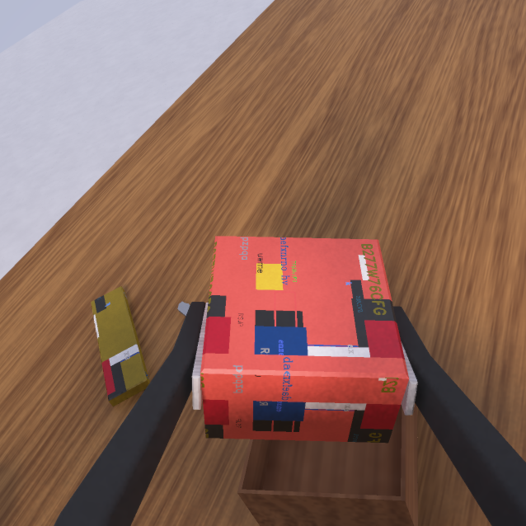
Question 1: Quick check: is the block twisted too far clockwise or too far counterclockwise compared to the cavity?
counterclockwise
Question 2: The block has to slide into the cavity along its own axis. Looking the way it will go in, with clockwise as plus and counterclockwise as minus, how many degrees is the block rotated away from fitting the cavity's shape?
-11°
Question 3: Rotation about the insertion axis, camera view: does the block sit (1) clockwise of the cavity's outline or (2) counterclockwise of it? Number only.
2
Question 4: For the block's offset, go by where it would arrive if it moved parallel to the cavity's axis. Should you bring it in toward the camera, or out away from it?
Out away from it
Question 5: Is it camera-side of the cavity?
Yes.
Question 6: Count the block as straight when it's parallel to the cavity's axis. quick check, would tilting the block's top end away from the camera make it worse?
no
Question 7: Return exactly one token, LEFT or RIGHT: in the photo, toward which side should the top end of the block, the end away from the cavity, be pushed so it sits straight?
LEFT
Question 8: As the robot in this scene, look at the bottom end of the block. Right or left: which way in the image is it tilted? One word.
left
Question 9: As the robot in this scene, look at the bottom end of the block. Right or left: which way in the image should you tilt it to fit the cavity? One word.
right
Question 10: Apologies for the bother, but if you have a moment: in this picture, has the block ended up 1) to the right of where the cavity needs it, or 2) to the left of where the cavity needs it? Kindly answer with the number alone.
2
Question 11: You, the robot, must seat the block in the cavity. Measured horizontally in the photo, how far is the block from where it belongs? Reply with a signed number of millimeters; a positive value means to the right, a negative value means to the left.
-2.5 mm
